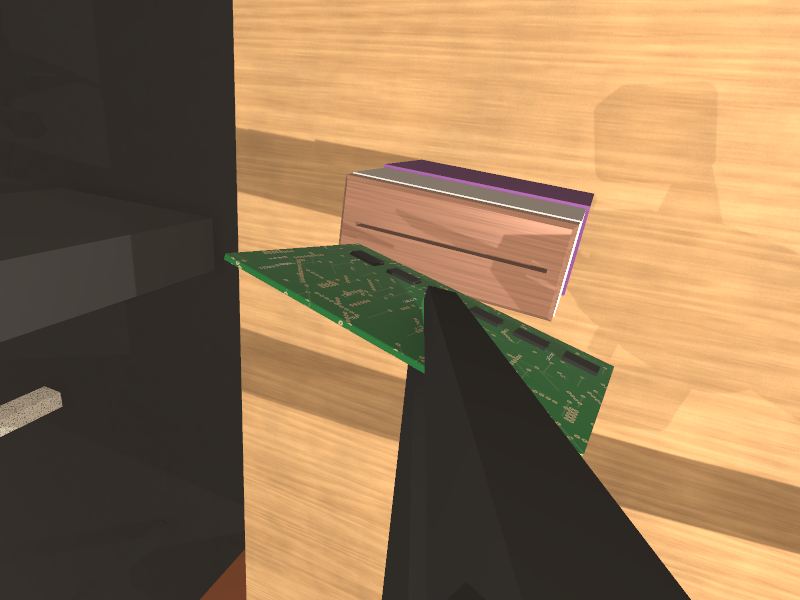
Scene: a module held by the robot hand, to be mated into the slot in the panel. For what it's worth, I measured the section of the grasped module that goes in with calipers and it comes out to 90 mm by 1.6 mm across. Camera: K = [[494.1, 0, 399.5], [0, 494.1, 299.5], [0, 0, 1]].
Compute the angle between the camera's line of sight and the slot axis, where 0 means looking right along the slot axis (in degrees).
20.6°
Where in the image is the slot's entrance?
[445, 245]
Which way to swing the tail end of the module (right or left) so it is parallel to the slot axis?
Right
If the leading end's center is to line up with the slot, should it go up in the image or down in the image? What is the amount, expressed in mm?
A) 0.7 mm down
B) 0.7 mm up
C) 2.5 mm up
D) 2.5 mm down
C
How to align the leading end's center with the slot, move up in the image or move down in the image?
Up
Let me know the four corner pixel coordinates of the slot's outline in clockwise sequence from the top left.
[359, 222], [542, 267], [541, 272], [358, 226]
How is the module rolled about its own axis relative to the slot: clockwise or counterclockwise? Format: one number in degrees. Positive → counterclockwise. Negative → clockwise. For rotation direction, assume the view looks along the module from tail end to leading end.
-8.0
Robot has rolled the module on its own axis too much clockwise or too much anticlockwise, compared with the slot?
clockwise
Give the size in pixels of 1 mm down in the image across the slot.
2.2
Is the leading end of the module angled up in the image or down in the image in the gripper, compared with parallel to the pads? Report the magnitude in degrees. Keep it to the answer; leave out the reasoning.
Down, 6.0°
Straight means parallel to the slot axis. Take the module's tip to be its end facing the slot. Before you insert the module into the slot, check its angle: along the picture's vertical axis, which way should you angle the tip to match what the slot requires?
Up
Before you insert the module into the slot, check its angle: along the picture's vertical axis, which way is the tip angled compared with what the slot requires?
Down
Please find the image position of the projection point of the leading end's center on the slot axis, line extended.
[388, 282]
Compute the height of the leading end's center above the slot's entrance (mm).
63.8 mm
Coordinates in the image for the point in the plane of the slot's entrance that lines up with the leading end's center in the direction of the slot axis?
[509, 256]
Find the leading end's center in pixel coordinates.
[471, 300]
